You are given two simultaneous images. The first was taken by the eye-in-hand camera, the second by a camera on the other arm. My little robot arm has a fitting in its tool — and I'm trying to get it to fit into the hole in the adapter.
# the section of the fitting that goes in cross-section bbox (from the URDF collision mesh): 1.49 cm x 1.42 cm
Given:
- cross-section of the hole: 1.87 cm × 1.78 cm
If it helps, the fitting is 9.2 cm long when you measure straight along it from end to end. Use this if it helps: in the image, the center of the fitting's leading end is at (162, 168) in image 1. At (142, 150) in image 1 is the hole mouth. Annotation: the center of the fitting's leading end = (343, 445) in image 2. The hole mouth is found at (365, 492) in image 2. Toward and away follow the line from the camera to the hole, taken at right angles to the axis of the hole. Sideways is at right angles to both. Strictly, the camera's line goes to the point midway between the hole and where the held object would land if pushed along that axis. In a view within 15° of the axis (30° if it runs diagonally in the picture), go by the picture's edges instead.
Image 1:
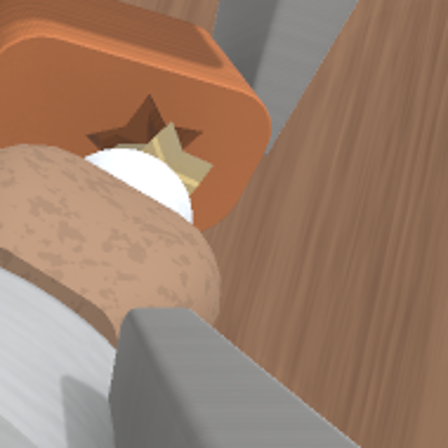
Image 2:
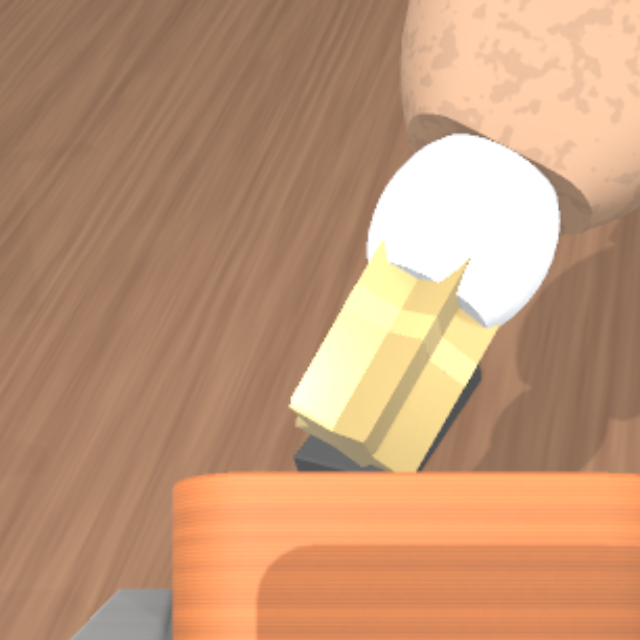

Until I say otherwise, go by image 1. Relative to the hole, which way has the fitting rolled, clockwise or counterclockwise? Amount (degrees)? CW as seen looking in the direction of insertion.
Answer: Clockwise, 5°
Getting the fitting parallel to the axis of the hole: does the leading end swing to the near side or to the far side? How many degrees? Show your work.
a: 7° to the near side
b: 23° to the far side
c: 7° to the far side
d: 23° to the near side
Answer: Leading end at (162, 168)
50 mm back along its center line: (67, 272)
If it were straight, that would be at (265, 362)
The difference has a component of 131.1 px to the near side
At about 6.71 px/mm, that's 131.1 / 6.71 = 19.5 mm
Its tail end leans asin(19.5 / 50) = 23° that way, so its leading end points to the far side
So: d
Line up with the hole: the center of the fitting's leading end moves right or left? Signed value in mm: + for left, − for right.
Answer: +1.5
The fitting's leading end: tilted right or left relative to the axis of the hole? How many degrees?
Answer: Right, 18°
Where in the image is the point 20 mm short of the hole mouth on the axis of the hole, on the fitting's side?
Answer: (173, 212)
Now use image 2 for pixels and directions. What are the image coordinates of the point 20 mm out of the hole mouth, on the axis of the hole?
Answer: (364, 301)
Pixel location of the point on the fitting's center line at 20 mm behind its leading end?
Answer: (439, 277)
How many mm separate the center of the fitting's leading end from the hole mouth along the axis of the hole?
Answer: 4.9 mm
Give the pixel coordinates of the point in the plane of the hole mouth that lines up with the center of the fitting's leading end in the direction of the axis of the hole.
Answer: (343, 492)
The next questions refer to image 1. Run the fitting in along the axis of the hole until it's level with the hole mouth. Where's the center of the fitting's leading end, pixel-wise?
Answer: (155, 154)
